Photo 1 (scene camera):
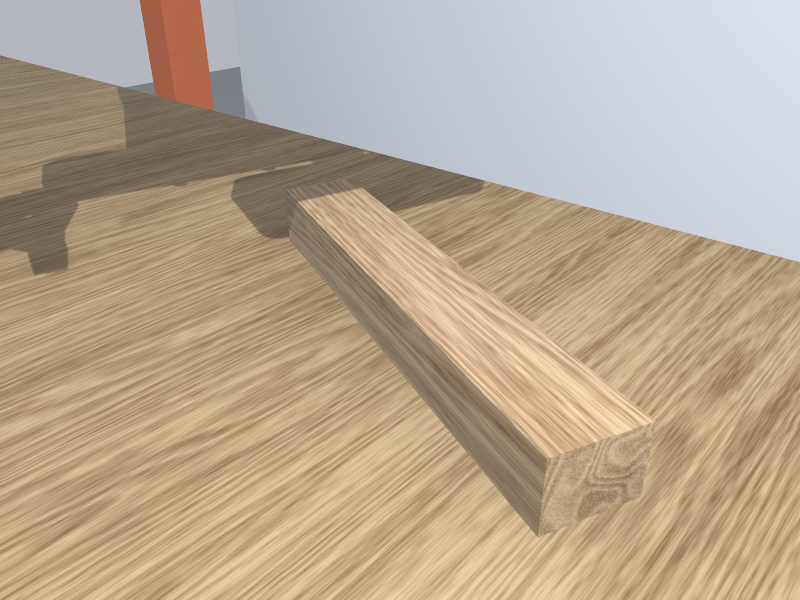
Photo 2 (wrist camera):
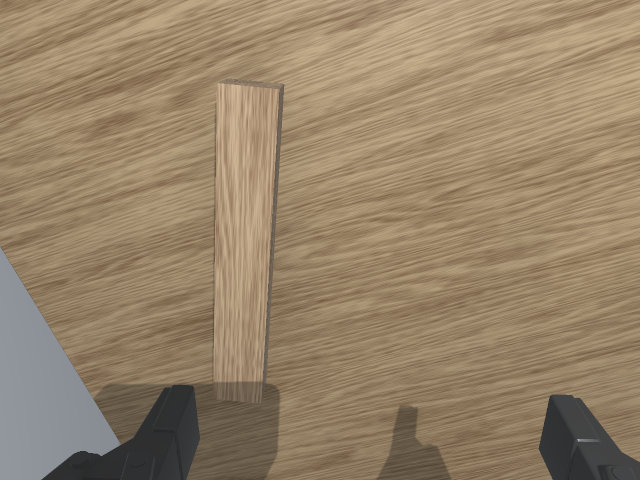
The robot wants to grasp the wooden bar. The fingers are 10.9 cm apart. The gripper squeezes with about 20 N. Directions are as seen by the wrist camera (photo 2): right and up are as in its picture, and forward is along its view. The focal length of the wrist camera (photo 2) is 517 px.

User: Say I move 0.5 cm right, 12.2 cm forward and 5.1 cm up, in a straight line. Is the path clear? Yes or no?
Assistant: Yes

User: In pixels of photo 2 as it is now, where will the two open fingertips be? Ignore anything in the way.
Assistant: (258, 248) and (457, 251)
